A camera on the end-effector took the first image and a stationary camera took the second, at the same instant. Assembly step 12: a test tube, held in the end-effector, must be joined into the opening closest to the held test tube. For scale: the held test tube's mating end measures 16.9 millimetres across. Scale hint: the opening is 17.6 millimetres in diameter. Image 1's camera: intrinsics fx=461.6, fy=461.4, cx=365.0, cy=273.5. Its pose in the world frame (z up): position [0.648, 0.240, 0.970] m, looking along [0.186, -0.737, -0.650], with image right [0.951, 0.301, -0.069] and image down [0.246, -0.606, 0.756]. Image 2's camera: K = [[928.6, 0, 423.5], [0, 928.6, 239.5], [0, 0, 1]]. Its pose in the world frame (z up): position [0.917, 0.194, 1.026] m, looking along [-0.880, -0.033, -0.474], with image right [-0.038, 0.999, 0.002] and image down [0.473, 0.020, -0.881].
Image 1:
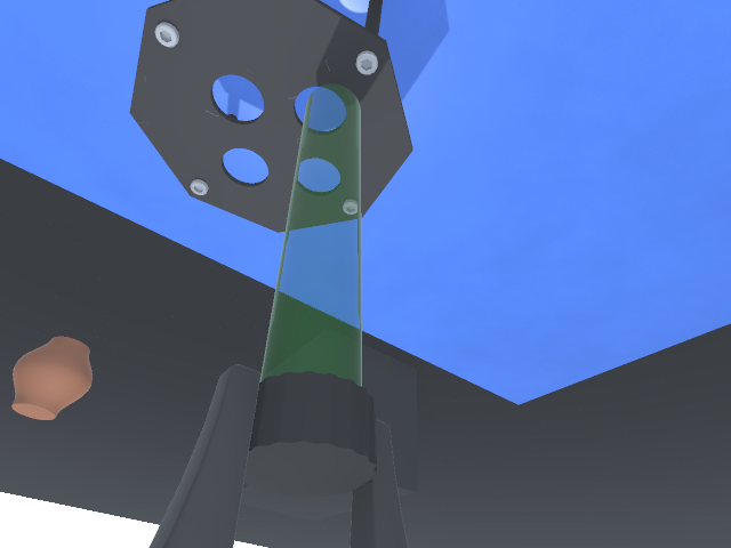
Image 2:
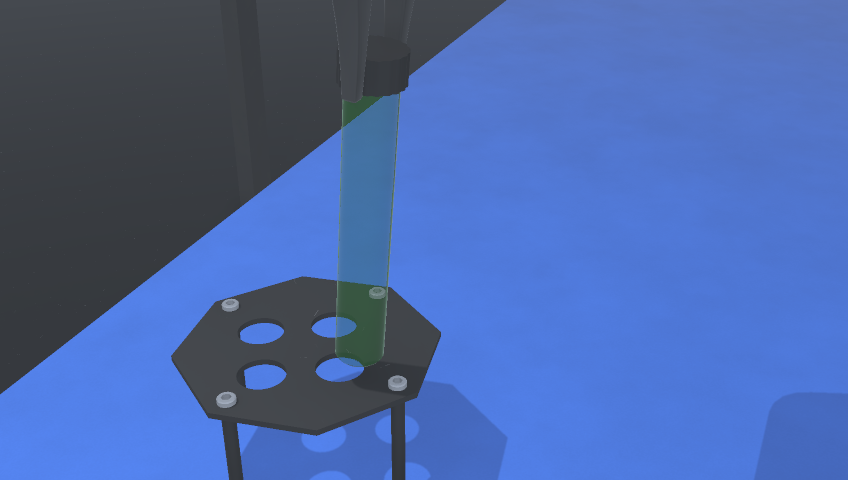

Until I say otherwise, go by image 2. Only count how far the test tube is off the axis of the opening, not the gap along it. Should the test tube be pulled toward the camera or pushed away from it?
pushed
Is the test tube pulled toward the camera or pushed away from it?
pulled
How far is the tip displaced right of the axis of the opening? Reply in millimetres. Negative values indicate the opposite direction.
7.1
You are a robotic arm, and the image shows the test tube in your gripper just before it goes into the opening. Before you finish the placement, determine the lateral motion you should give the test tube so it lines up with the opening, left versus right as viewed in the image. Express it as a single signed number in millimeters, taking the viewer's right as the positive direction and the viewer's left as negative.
-7.1 mm
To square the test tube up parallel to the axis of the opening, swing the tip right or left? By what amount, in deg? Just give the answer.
right, 4°
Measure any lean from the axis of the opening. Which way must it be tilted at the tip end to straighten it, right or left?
right
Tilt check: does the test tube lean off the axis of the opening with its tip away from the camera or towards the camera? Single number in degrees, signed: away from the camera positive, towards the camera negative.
4
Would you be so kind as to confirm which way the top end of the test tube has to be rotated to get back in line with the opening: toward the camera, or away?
Away
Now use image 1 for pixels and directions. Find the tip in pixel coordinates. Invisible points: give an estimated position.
(333, 109)
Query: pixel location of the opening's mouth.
(319, 111)
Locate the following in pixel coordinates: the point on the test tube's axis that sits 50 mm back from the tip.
(325, 209)
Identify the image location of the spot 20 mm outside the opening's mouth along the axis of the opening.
(311, 146)
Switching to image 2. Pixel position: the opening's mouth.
(339, 366)
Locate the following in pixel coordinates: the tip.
(359, 353)
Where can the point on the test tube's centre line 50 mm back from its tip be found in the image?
(365, 230)
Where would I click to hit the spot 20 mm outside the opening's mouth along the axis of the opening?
(337, 319)
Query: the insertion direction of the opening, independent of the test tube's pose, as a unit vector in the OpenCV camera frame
[0.00, 0.88, 0.47]
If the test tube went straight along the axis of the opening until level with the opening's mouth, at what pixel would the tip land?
(360, 373)
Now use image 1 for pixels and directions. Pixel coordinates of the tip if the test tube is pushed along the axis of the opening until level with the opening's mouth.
(336, 95)
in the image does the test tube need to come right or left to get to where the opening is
left
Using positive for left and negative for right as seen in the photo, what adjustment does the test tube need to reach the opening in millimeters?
+4.0 mm
